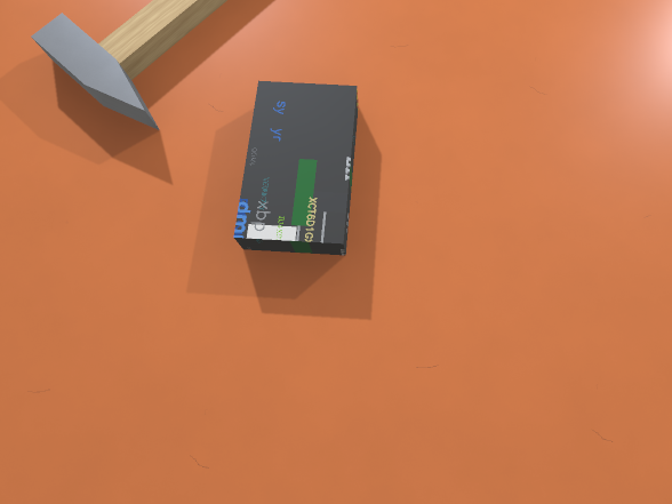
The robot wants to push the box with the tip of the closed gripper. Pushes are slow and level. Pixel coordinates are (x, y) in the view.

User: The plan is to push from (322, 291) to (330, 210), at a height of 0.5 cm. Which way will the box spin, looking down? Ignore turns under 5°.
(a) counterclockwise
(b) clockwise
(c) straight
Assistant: a

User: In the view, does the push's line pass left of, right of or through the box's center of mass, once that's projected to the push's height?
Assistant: Right of it

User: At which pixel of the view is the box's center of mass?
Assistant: (301, 166)
